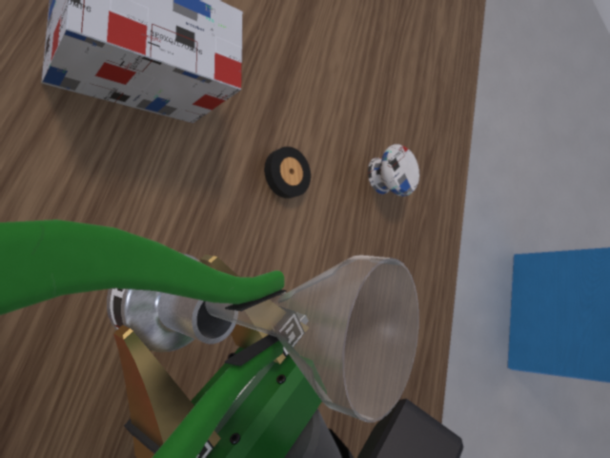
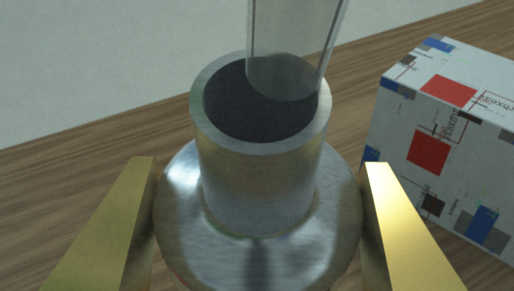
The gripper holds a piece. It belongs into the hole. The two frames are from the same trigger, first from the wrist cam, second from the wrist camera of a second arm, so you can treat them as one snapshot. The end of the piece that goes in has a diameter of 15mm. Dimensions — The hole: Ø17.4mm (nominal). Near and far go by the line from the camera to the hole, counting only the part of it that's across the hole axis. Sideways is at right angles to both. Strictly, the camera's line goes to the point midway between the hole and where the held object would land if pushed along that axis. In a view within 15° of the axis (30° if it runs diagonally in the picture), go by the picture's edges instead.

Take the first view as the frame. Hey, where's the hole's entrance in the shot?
[216, 315]

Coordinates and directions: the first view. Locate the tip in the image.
[217, 300]

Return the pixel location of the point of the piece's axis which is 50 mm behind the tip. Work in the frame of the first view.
[323, 323]

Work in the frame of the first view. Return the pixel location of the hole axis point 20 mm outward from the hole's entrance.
[249, 326]

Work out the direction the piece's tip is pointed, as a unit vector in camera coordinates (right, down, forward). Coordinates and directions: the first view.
[-0.78, -0.03, 0.62]

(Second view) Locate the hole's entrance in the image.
[260, 96]

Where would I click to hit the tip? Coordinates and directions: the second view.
[283, 70]

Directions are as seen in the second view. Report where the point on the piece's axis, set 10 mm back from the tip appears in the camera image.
[293, 20]

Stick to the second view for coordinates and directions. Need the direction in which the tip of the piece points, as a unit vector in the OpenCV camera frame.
[-0.08, 0.55, 0.83]

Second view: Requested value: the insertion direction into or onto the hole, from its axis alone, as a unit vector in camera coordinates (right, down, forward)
[-0.01, 0.59, 0.81]

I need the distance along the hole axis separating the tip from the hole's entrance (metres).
0.0006 m

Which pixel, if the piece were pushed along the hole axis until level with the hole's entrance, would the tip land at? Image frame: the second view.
[283, 73]

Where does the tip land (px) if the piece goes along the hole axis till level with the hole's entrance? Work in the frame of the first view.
[216, 300]

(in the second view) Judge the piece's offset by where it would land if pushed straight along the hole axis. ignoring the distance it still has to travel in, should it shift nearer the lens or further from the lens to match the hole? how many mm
nearer the lens, 5.0 mm

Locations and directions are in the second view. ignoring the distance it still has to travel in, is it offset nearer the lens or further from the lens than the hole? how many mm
further from the lens, 5.0 mm

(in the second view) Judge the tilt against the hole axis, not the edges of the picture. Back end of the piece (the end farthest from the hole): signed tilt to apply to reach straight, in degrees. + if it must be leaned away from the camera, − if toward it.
2°

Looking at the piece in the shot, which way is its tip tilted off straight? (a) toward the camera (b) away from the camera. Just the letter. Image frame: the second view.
b

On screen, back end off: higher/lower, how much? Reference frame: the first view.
Higher, 2°

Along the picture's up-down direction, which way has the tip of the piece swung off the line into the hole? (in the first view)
Downward
